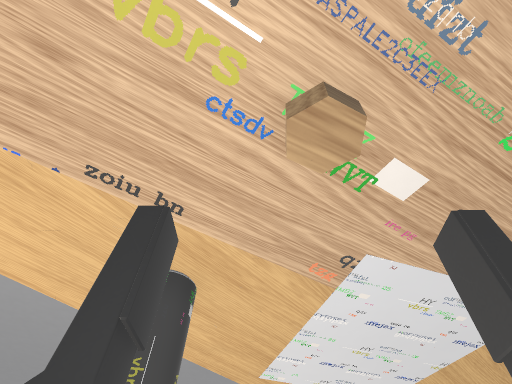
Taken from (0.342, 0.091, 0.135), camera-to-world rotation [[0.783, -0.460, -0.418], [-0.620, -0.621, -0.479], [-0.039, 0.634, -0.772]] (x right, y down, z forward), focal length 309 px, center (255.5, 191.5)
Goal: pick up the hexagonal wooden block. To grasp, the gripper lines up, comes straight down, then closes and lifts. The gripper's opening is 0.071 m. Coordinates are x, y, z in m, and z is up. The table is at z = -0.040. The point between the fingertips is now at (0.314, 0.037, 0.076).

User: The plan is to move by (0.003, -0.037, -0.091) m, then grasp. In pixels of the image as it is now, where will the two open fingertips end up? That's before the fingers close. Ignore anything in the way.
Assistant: (267, 141) and (397, 142)

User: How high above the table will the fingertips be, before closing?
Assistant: 0.025 m

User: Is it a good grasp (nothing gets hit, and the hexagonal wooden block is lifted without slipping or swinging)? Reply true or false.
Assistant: false

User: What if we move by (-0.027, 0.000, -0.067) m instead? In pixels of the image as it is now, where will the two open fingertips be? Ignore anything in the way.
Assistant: (170, 146) and (319, 147)

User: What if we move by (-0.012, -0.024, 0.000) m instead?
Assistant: (205, 281) and (427, 286)

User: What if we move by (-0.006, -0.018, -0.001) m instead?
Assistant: (206, 263) and (440, 268)
